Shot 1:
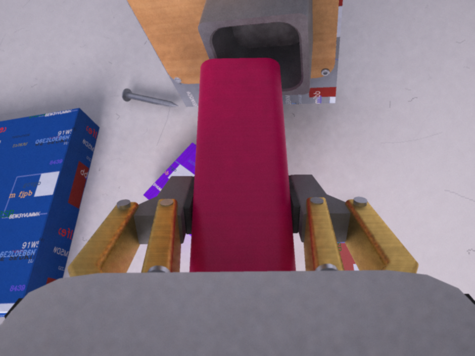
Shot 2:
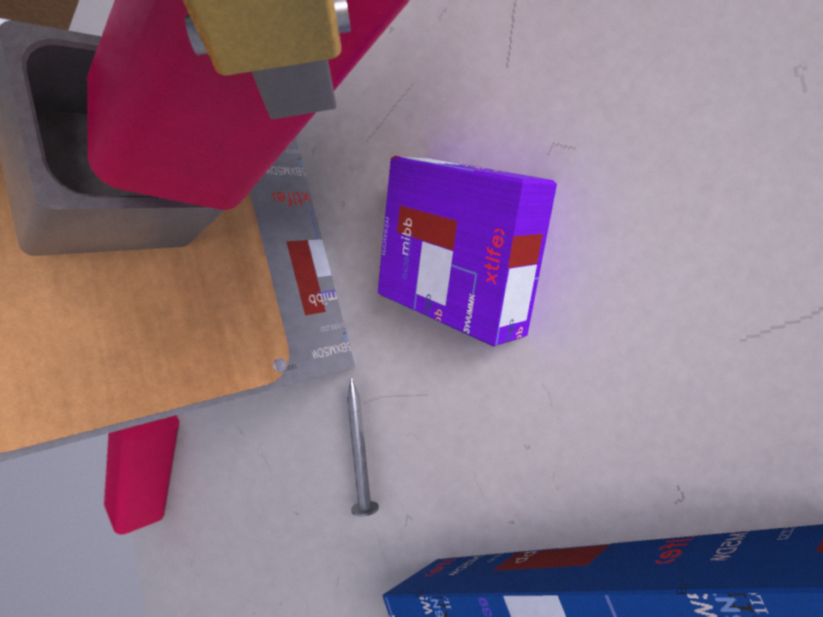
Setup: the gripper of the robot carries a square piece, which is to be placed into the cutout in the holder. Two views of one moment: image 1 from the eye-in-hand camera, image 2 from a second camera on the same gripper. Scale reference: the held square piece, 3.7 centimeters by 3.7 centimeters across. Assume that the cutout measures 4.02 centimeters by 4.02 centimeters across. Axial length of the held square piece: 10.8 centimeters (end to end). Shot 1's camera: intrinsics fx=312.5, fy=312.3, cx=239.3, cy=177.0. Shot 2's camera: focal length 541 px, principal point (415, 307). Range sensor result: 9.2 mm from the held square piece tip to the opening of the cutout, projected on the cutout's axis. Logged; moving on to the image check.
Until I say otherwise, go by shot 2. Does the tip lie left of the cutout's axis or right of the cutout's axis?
Right

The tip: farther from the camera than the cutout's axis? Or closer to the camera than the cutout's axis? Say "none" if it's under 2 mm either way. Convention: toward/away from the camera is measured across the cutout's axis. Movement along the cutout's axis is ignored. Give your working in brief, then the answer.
Shot 2: tip at (169, 138), cutout at (128, 121)
Shot 1: tip at (240, 86), cutout at (258, 62)
Let g be the gap along the axis, d the offset away from shot 2's camera, and s the offset to the right in shot 2
s ≈ 9.9 mm
In shot 2 it looks 1.3 mm out along the axis: 0.55 g + 0.84 d - 0.04 s = 1.3
In shot 1 it looks -6.9 mm across the axis (right is positive): 0.95 d - 0.31 s = -6.9
Solving: g = 9.2 mm, d = -4.0 mm
Answer: Closer

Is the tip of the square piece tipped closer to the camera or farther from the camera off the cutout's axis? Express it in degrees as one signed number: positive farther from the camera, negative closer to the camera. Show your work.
If it were straight, the square piece would be seen about 34° from end-on
It's seen about 43° from end-on
Its back end leans 43 - 34 = 9° farther from the camera, so its tip points closer to the camera
Answer: -9

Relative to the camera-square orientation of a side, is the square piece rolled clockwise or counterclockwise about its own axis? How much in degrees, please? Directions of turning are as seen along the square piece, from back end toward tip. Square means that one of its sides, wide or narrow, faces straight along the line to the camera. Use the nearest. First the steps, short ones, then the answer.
Across its tip, its midline runs from (87, 116) to (238, 157)
Square to the camera, that would run from (94, 93) to (235, 178)
So it's rolled about 24° counterclockwise
Answer: 24° counterclockwise

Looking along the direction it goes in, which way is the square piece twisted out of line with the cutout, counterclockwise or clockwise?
It's twisted 12° clockwise out of line.
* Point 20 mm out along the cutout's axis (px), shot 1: (253, 94)
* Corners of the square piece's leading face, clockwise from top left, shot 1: (198, 58), (281, 57), (274, 108), (207, 109)
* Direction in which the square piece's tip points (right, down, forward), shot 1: [-0.01, -0.91, 0.40]
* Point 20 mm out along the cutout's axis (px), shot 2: (149, 80)
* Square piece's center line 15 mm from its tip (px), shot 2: (190, 101)
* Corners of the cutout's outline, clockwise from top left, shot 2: (20, 36), (187, 63), (219, 194), (54, 193)
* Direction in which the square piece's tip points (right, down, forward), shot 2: [-0.64, 0.38, 0.67]
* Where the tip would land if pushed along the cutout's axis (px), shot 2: (159, 154)
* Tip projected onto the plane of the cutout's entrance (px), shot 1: (243, 72)

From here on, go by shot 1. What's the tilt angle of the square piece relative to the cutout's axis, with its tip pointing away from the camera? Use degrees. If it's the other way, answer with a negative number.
-1
